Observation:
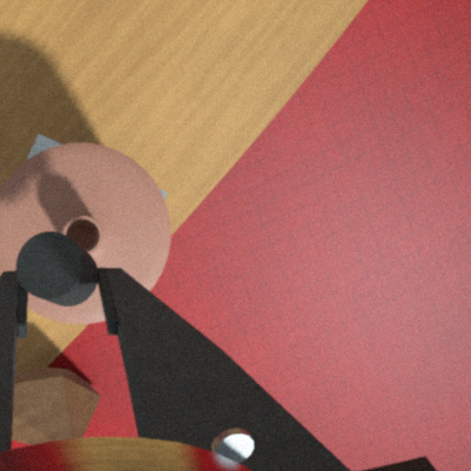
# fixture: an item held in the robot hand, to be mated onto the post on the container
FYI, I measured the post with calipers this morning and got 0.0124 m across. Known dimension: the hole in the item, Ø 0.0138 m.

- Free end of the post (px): [82, 235]
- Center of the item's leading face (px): [68, 276]
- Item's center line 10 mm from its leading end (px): [59, 270]
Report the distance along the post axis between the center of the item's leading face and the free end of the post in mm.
Can't tell exactly when looking along the axis: probably 5 to 25 mm. A look from the side would help.
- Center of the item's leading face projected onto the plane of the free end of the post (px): [67, 271]
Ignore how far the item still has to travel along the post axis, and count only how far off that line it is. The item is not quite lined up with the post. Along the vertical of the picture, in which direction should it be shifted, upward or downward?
Upward
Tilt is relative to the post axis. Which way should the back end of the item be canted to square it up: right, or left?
It should be canted right.
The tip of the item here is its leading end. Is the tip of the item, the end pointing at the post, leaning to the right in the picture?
Yes
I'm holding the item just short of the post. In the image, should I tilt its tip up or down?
Up
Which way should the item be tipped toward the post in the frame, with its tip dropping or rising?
rising
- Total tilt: 21 deg
